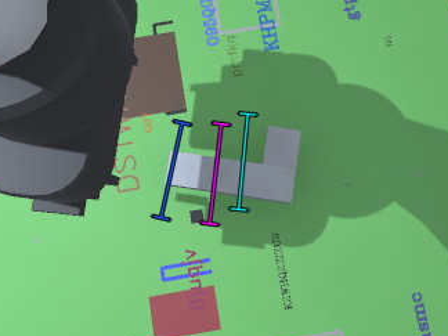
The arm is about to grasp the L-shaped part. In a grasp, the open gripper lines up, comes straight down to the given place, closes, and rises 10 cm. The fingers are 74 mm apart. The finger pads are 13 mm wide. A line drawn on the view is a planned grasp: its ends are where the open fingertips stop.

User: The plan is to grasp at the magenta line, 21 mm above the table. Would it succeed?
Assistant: No.
